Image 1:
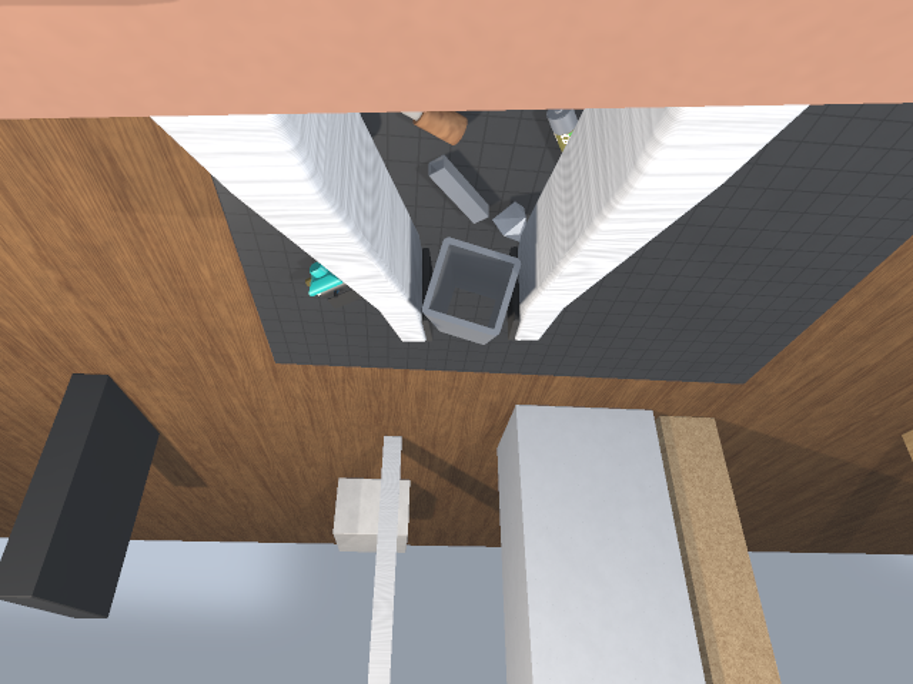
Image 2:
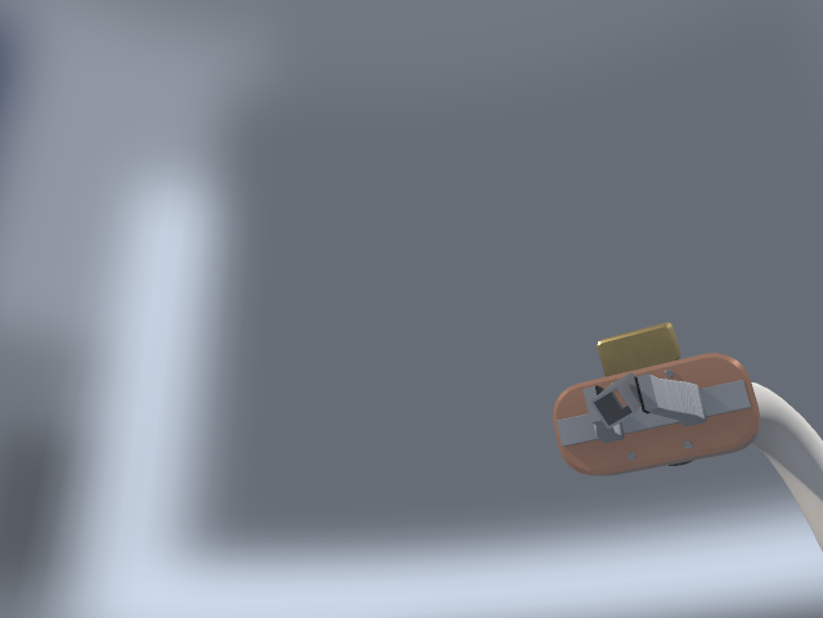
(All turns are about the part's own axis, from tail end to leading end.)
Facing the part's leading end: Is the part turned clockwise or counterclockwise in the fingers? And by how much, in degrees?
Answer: counterclockwise, 18°
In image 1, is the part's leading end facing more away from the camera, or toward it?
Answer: away
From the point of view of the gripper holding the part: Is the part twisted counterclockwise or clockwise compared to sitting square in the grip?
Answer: clockwise
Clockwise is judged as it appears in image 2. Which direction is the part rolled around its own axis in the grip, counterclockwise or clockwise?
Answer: counterclockwise
